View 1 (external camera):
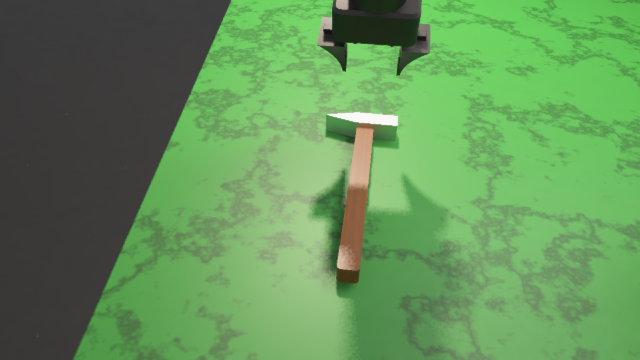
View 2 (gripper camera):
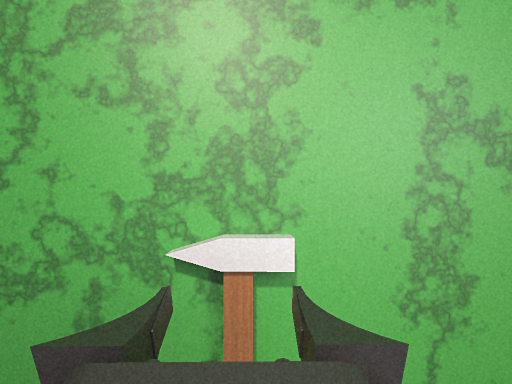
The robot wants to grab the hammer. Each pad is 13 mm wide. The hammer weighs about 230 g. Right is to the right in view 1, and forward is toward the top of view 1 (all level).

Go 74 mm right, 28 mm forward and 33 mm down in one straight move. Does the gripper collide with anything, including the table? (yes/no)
no
